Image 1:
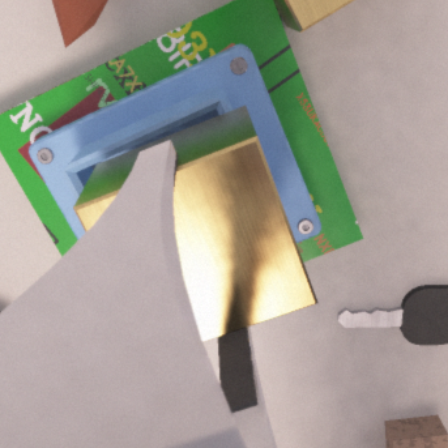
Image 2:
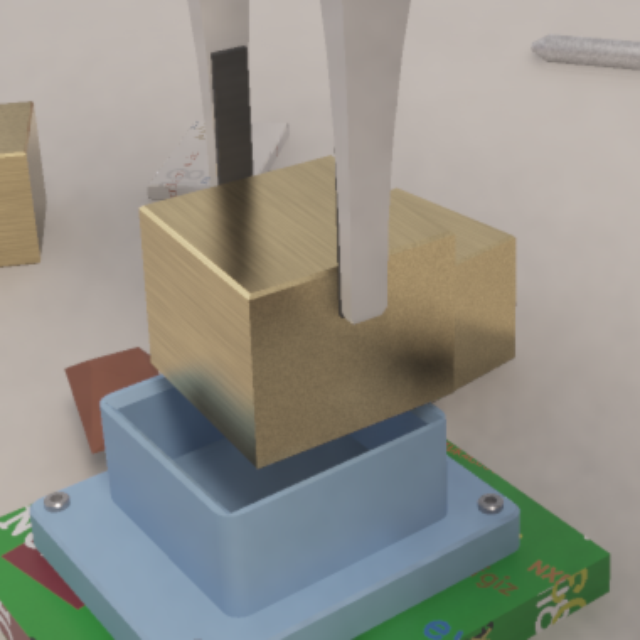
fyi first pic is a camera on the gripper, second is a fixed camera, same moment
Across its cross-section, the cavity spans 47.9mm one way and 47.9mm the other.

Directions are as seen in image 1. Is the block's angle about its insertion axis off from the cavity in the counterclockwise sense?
No.
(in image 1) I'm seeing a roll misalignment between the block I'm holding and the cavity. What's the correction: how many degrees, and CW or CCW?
3° CCW
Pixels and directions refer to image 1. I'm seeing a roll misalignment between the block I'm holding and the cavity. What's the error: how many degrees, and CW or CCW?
3° CW
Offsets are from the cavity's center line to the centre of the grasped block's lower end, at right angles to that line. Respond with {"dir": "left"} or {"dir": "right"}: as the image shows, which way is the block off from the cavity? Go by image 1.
{"dir": "right"}
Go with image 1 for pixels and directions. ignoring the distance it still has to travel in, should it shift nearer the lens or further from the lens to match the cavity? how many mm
further from the lens, 4.2 mm
